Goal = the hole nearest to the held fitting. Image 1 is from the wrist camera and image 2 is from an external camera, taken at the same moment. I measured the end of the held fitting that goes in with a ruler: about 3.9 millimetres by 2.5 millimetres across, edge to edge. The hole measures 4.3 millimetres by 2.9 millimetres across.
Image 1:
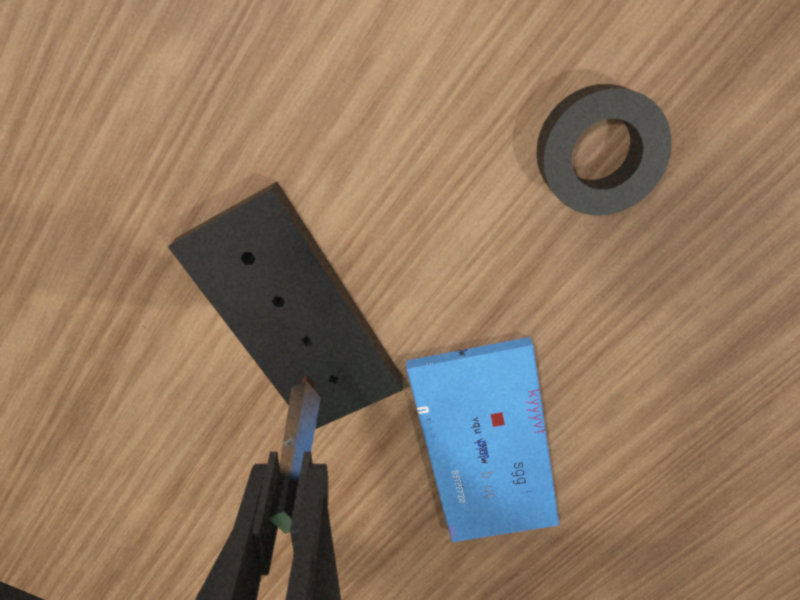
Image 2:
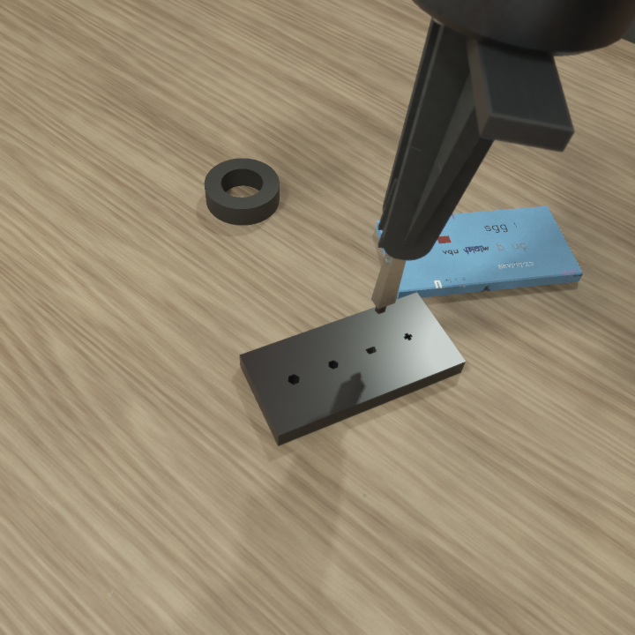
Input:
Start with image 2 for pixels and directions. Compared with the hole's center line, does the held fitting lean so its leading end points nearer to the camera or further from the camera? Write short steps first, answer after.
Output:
If it were straight, the held fitting would be seen about 38° from end-on
It's seen about 41° from end-on
Its rear end leans 41 - 38 = 3° further from the camera, so its leading end points nearer to the camera
So: Nearer
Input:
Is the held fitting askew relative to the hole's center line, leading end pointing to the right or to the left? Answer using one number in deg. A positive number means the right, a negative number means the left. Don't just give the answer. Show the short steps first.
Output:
Leading end at (380,311)
20 mm back along its center line: (390,276)
If it were straight, that would be at (387,277)
The difference has a component of 2.7 px to the right
At about 2.78 px/mm, that's 2.7 / 2.78 = 1.0 mm
Its rear end leans asin(1.0 / 20) = 3° that way, so its leading end points to the left
So: -3
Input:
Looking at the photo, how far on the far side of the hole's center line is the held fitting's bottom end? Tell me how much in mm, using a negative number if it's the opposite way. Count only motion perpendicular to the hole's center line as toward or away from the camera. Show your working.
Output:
Image 2: leading end at (380,311), hole at (371,350)
Image 1: leading end at (308,380), hole at (306,341)
Let g be the gap along the axis, d the offset away from image 2's camera, and s the offset to the right in image 2
s ≈ 0.3 mm
In image 2 it looks 15.5 mm out along the axis: 0.57 g + 0.82 d = 15.5
In image 1 it looks 3.5 mm across the axis (right is positive): 0.99 d + 0.14 s = 3.5
Solving: g = 22.2 mm, d = 3.5 mm
So: 3.5
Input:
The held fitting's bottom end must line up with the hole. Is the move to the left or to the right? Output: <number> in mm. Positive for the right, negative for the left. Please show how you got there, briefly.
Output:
Leading end at (380,311), hole at (371,350)
Gap along the axis ≈ 22.1 mm
Pushed straight in, it lands at (373,343)
Its miss has a component of 0.7 px to the right
Scale that way ≈ 2.45 px/mm
Offset = 0.7 / 2.45 = 0.3 mm
So: -0.3
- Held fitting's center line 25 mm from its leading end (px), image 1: (298,437)
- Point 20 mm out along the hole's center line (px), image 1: (297,374)
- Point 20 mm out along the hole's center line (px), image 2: (377,321)
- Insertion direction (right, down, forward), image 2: [-0.05, 0.60, 0.80]
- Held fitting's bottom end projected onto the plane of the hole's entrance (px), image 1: (317,344)
